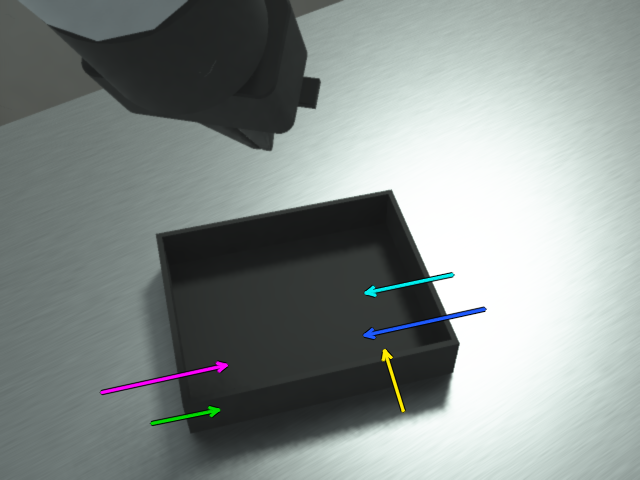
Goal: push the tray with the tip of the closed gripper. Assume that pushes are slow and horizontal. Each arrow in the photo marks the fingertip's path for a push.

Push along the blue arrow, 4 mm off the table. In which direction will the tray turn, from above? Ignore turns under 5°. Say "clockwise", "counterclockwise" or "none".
clockwise
